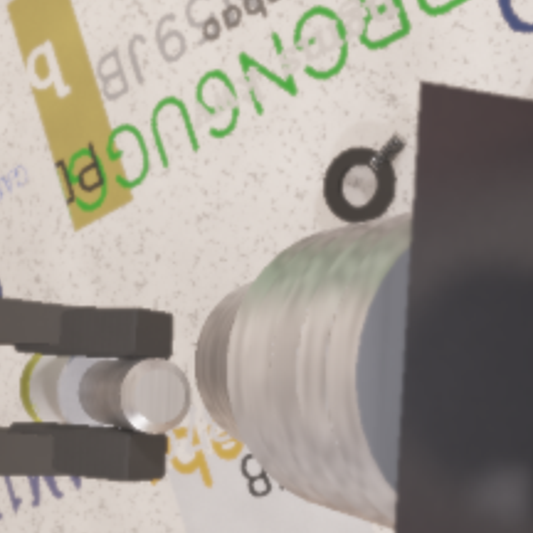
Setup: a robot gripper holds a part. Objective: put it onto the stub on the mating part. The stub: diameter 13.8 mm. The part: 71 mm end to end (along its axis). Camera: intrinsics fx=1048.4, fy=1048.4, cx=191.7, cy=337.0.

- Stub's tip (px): (159, 396)
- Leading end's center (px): (273, 363)
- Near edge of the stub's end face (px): (134, 395)
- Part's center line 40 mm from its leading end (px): (469, 374)
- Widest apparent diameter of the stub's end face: 54 px
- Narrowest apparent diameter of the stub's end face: 51 px
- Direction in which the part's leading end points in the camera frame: [-0.34, 0.00, 0.94]
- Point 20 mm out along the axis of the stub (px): (199, 399)
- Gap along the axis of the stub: 65.8 mm
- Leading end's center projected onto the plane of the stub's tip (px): (116, 363)
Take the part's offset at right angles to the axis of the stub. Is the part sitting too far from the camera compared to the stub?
No
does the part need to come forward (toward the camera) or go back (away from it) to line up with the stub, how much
back, 8.4 mm
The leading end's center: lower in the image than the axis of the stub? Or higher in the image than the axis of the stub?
Higher
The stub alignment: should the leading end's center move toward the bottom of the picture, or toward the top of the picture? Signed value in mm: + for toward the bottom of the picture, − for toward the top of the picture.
+5.5
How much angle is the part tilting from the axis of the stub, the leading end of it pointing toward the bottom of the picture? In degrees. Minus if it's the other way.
-1
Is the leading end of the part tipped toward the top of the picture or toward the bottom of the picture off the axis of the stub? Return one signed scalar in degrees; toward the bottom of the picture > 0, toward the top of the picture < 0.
-1
